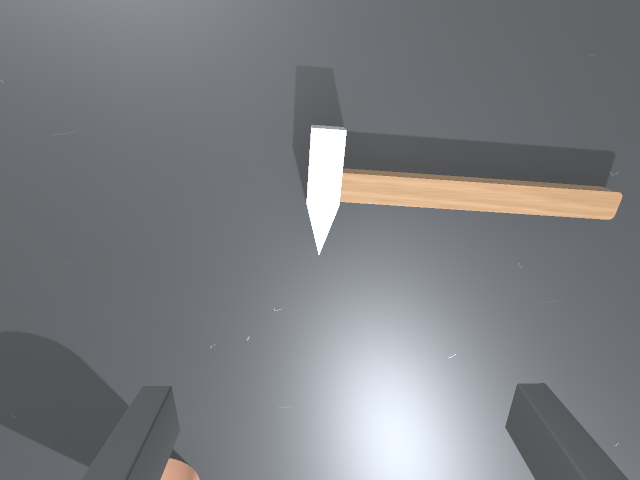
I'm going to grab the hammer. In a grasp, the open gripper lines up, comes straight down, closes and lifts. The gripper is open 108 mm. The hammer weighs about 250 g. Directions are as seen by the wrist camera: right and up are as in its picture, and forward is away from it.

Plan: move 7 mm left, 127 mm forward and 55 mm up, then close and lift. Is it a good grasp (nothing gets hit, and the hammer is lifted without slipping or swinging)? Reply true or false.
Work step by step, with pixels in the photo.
Open fingertips: (240, 238) and (400, 238)
Their height above the table: 15 mm
Way in: clear.
The fingers overlap it by 6 mm from their tips.
Width at the pads: 10 mm
Once gripped, the pads press on it about 15° from head-on.
Weight: about 250 g
Center of mass: (344, 182), 40 mm horizontally from the middle of where it's gripped
The pads can hold that.
Answer: true
